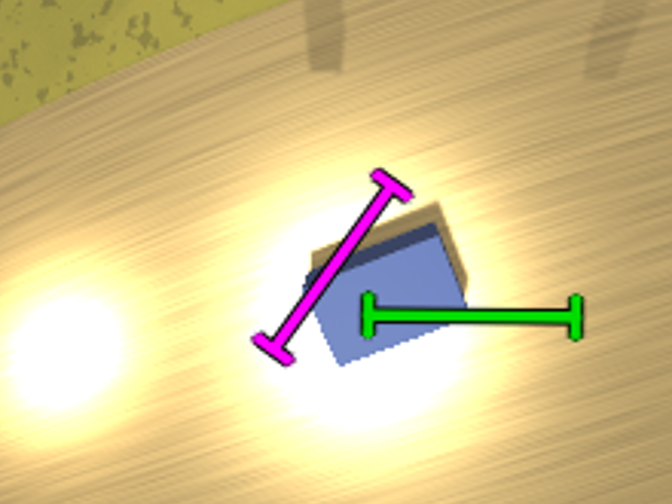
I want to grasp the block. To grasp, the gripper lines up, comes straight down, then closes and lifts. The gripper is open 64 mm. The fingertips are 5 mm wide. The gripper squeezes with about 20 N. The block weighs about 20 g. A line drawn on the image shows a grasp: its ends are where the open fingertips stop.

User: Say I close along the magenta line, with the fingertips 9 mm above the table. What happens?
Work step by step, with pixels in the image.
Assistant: Open fingertips: (273, 349) and (391, 185)
Way in: clear.
The fingers overlap it by 10 mm from their tips.
They meet a corner or a slope.
That's too steep for friction to hold.
Answer: It slips out as the fingers close.
